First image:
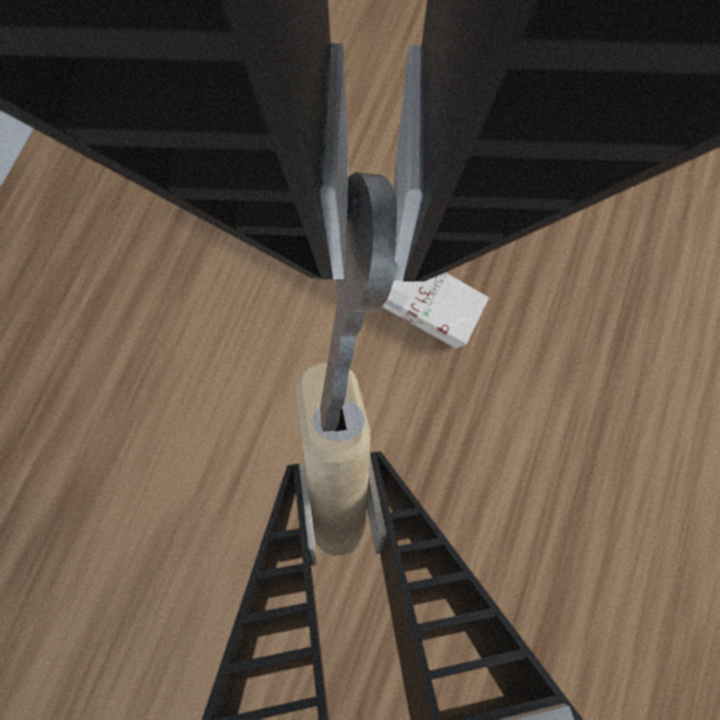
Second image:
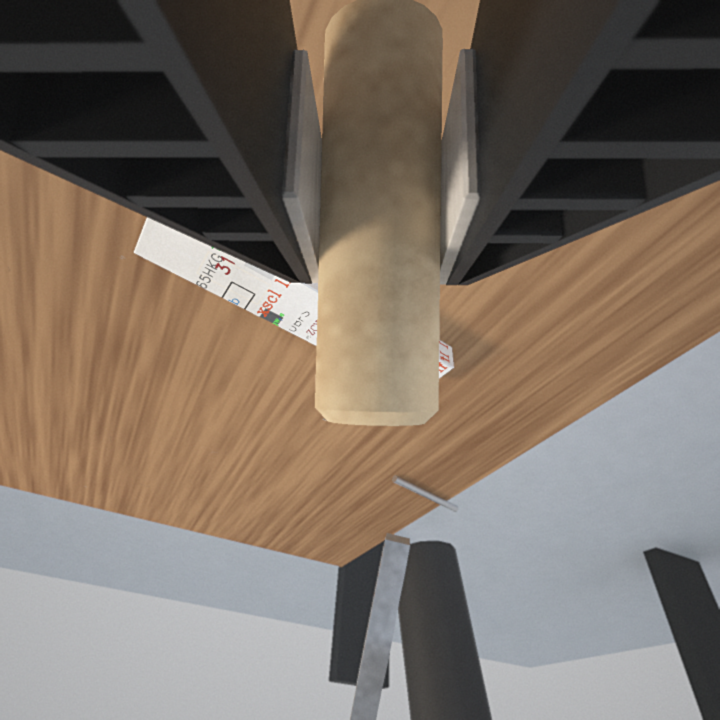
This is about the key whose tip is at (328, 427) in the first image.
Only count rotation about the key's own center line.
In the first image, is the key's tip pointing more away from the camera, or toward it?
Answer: Away
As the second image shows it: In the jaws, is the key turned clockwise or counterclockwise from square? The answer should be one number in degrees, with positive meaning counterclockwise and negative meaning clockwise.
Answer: -17.2
